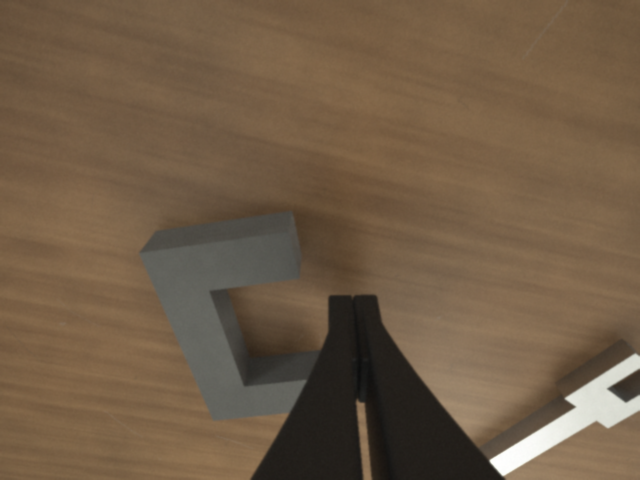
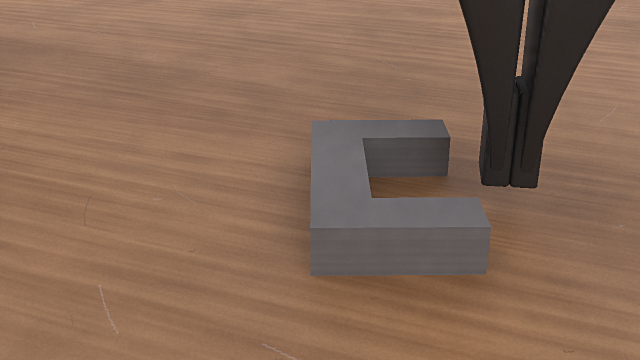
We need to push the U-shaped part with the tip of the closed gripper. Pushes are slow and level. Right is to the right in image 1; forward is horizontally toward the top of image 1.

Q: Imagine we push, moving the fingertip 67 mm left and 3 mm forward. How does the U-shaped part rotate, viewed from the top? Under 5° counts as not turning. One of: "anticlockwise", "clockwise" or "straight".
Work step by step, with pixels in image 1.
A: The push goes from (352, 314) to (168, 306).
In image 1, it goes mostly left.
The center of mass is at (235, 327). Projected to the push's height, it's at (234, 333).
The push's line passes above the center of mass.
Pushing left, above the center of mass, turns it counterclockwise.
Answer: anticlockwise

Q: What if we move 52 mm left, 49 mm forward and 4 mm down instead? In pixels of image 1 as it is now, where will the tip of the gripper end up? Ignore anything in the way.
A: (191, 182)

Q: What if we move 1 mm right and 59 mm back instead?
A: (348, 421)

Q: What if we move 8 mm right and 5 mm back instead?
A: (373, 324)
